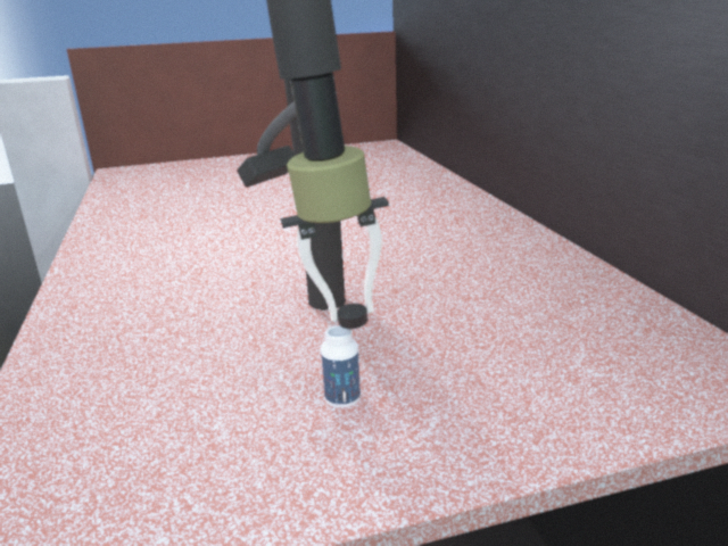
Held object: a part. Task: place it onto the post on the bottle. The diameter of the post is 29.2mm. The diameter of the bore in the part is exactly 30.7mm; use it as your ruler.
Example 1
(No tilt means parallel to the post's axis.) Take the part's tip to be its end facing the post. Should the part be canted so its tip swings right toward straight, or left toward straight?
Left
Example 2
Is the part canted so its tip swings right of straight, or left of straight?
Right
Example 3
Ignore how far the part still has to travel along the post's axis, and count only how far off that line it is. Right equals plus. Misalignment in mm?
17.2 mm
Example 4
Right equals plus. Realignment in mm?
-17.2 mm
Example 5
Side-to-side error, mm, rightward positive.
17.2 mm
